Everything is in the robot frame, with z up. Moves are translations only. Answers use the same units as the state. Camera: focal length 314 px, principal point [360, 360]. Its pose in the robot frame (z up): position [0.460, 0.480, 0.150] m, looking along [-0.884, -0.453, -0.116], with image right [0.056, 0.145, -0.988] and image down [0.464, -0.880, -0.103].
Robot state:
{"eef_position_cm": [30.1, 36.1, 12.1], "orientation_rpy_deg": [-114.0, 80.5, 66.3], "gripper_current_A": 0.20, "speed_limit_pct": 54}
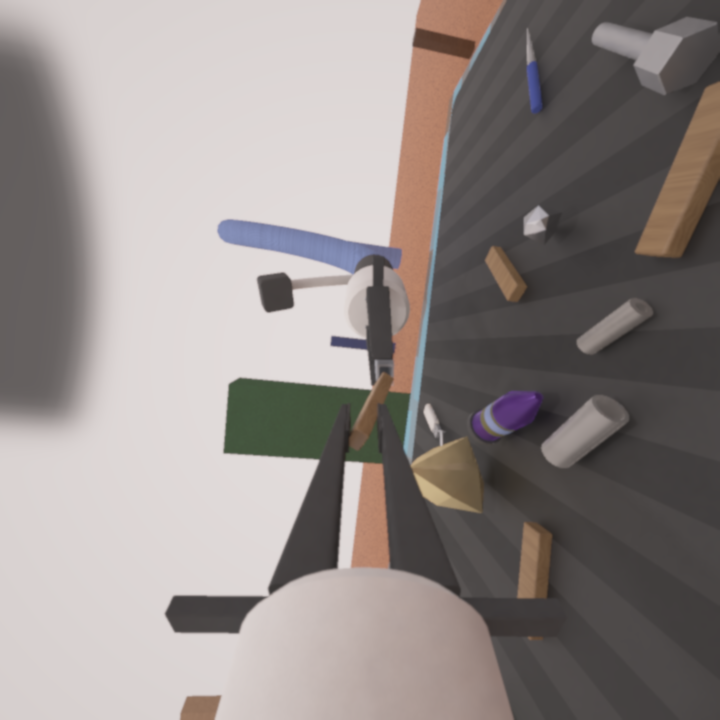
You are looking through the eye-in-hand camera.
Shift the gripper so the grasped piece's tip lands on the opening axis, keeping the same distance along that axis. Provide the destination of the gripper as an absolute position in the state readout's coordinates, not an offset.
[30.1, 35.8, 11.9]

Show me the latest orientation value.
[-114.0, 80.5, 66.3]

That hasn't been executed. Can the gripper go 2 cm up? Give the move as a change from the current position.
[0.0, 0.0, 2.0]
